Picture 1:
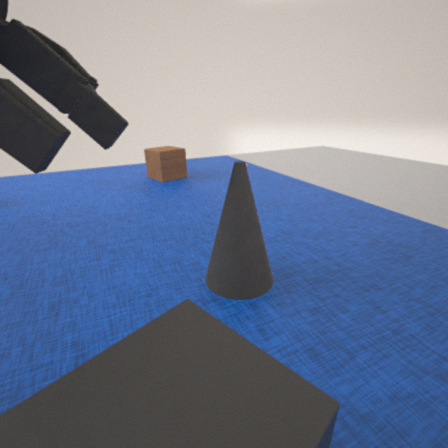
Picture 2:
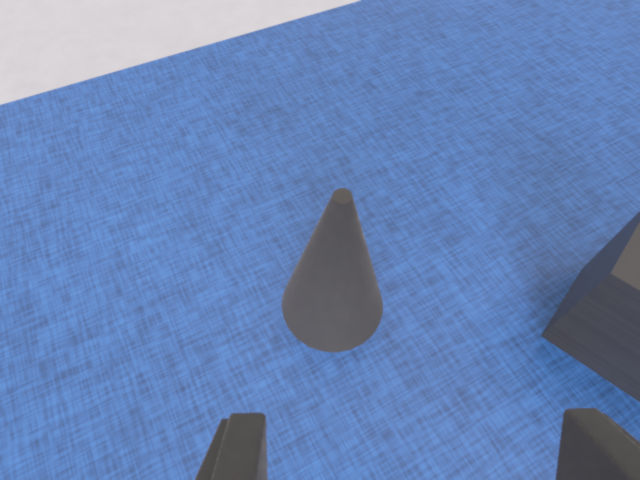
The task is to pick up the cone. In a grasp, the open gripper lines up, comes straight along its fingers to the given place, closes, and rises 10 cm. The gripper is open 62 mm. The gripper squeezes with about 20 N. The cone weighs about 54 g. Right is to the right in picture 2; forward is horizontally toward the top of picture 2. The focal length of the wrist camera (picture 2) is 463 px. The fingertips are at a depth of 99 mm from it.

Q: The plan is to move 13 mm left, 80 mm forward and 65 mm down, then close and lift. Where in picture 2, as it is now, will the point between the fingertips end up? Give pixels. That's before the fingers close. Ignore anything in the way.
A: (334, 276)

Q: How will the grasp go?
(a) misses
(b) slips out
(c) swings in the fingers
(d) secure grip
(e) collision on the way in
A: d
